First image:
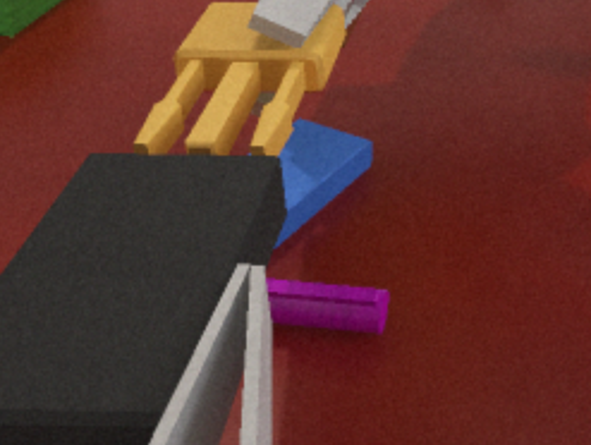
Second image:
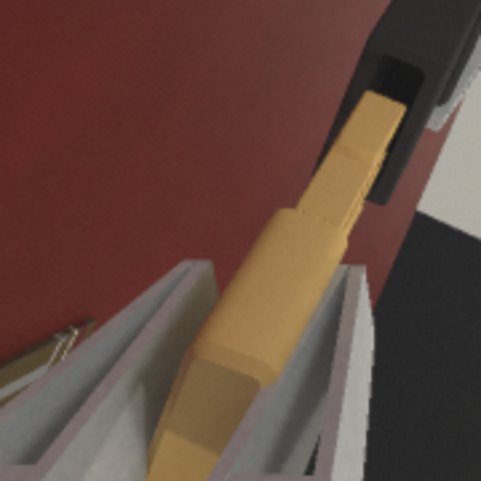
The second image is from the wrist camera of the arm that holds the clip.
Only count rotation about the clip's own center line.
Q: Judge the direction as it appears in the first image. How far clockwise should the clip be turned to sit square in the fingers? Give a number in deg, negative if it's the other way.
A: +26
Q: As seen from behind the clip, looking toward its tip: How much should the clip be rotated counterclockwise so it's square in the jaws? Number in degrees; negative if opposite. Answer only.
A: +26
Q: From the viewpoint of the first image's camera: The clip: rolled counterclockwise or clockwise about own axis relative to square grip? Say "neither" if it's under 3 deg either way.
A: counterclockwise
